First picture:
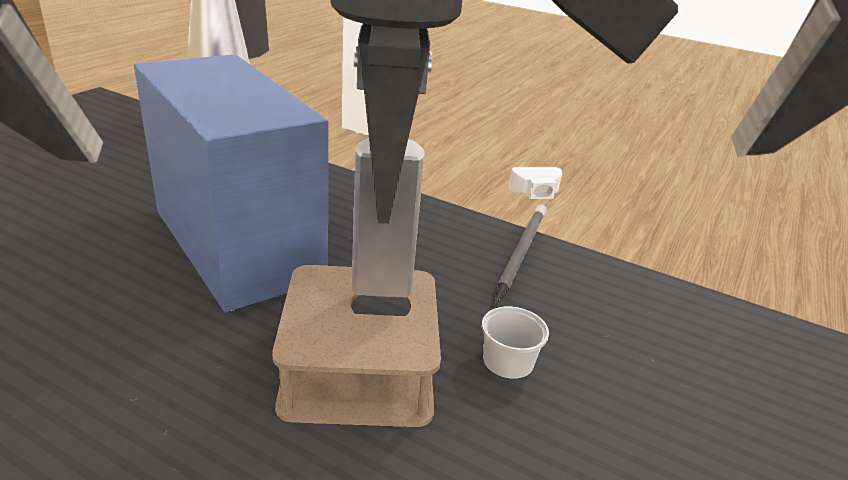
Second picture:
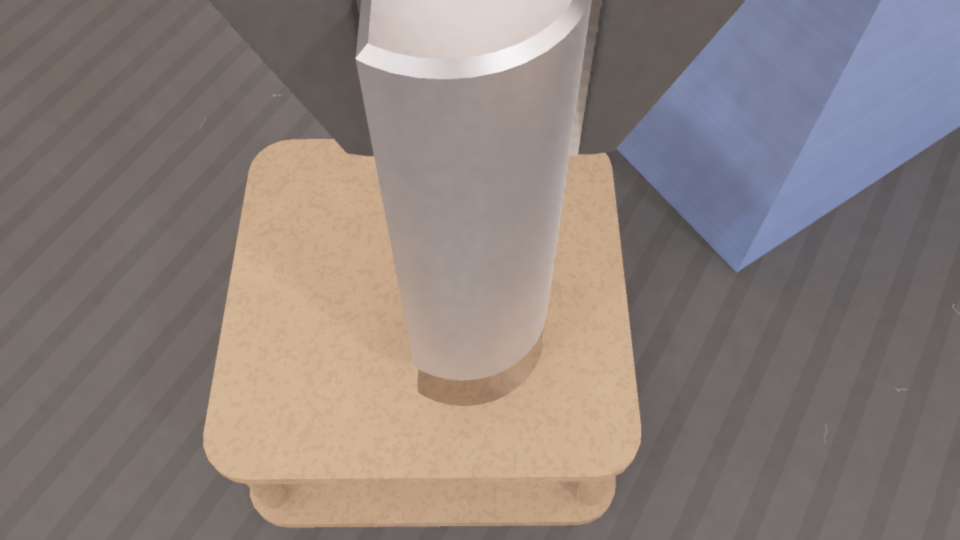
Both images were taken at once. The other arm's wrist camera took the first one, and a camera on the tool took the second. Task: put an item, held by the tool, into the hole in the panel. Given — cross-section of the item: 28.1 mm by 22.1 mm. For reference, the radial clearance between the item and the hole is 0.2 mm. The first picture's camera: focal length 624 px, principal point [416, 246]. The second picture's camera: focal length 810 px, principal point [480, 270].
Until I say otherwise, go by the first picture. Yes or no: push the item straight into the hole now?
Yes. It's lined up and straight, so slide it straight in.
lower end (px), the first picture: [381, 287]
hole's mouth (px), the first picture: [380, 304]
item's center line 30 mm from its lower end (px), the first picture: [385, 232]
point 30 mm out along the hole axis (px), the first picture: [384, 250]
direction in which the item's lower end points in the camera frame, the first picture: [-0.08, 0.84, 0.53]
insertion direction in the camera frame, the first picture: [-0.08, 0.84, 0.53]
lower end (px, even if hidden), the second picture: [463, 305]
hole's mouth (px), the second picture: [465, 331]
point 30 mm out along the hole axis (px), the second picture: [460, 241]
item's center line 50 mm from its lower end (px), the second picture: [453, 104]
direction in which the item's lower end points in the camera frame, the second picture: [0.01, 0.51, 0.86]
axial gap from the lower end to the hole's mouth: 10 mm
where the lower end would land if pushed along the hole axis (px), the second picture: [465, 331]
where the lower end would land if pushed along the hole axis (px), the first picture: [380, 304]
